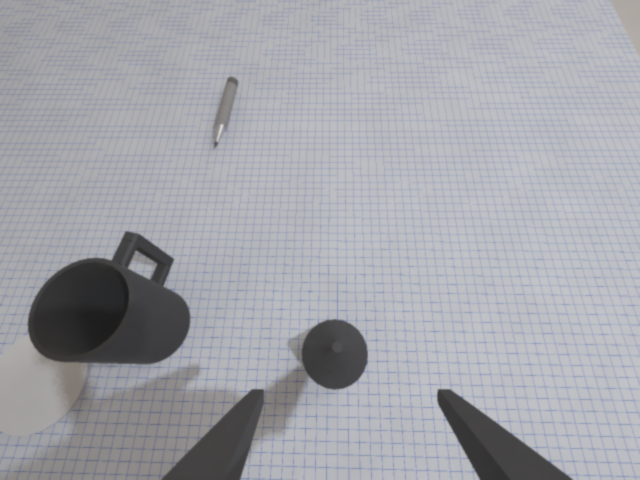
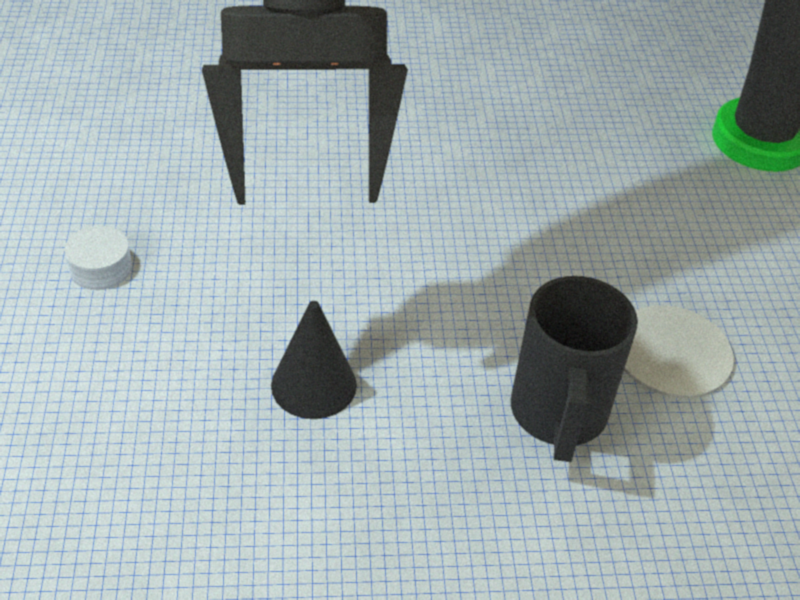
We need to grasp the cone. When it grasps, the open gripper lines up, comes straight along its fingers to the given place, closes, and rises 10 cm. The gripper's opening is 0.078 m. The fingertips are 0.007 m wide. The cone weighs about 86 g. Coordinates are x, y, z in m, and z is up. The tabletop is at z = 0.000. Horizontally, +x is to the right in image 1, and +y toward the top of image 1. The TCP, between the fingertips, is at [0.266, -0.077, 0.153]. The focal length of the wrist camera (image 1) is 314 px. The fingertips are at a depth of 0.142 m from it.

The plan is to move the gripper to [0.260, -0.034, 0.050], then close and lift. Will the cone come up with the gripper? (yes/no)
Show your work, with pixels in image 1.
Open fingertips: [284, 326] and [381, 326]
Their height above the table: 0.050 m
Way in: clear.
The fingers overlap it by 0.040 m from their tips.
They meet a corner or a slope.
That's too steep for friction to hold.
Answer: no

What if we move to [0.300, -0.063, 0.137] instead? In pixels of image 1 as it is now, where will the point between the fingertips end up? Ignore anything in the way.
[414, 363]

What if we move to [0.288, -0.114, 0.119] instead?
[391, 472]
